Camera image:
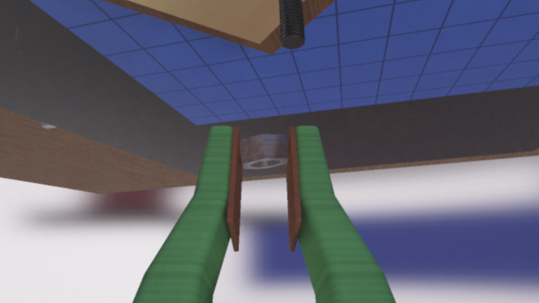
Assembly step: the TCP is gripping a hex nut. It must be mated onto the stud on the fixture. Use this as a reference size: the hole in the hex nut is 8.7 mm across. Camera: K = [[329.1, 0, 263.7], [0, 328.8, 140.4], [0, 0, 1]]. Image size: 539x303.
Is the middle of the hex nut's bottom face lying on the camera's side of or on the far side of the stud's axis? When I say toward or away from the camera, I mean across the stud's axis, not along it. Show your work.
Leading end at (262, 140), stud at (293, 43)
Gap along the axis ≈ 32.9 mm
Pushed straight on, it lands at (259, 41)
Its miss has a component of 3.0 px towards the camera
Scale that way ≈ 1.82 px/mm
Offset = 3.0 / 1.82 = 1.6 mm
=> camera's side
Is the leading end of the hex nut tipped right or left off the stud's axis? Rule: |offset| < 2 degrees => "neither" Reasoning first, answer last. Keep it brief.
Leading end at (262, 140)
10 mm back along its center line: (266, 175)
If it were straight, that would be at (263, 175)
The difference has a component of 3.5 px right
At about 3.58 px/mm, that's 3.5 / 3.58 = 1.0 mm
Its tail end leans asin(1.0 / 10) = 6° that way, so its leading end points left
=> left
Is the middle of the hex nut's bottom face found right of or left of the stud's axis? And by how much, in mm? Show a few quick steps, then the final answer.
Leading end at (262, 140), stud at (293, 43)
Gap along the axis ≈ 32.9 mm
Pushed straight on, it lands at (259, 41)
Its miss has a component of 33.2 px left
Scale that way ≈ 3.14 px/mm
Offset = 33.2 / 3.14 = 10.6 mm
=> 10.6 mm left
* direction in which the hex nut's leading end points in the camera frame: [-0.13, -0.96, 0.26]
